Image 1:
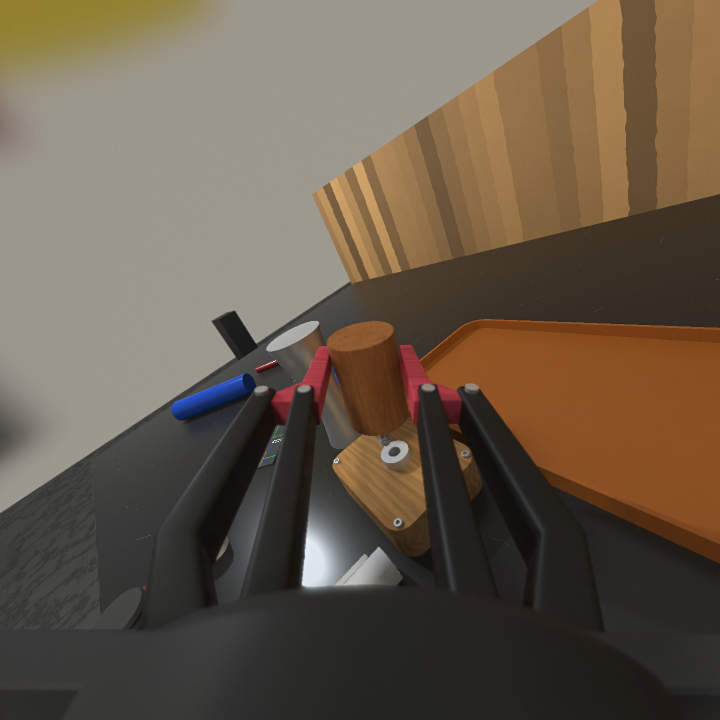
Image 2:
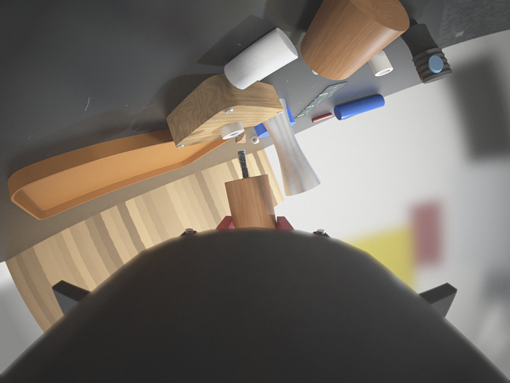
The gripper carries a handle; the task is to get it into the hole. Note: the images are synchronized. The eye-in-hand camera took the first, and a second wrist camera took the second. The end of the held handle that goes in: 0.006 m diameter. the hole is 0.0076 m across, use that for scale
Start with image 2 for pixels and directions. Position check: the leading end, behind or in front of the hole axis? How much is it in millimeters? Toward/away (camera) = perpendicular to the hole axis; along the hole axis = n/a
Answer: 7 mm in front

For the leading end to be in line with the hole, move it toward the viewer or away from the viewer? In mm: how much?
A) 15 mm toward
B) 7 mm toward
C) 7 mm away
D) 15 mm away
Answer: C

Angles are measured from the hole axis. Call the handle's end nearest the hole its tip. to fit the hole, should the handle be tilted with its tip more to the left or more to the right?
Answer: left

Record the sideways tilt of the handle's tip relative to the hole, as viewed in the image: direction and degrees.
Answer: Right, 11.4°

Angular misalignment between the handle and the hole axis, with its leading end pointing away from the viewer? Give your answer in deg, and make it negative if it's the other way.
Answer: 1.3

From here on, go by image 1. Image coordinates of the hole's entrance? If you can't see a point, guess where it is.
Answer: (394, 451)

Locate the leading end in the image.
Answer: (385, 443)

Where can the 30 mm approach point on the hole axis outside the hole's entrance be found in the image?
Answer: (375, 414)

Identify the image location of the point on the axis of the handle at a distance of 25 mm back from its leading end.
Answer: (377, 408)

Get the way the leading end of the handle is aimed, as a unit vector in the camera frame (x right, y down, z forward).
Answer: [0.21, 0.86, 0.45]

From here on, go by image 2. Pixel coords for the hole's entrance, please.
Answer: (233, 134)

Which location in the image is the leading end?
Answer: (240, 150)

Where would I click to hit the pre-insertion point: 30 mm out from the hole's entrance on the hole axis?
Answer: (248, 170)

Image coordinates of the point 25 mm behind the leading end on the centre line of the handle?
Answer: (247, 184)

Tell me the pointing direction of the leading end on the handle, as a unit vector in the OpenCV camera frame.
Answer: [-0.19, -0.98, -0.09]

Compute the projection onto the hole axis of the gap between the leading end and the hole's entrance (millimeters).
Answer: 14

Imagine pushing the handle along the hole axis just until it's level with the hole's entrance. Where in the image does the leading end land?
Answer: (233, 132)

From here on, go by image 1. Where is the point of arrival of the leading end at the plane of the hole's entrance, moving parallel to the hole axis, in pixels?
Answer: (394, 460)
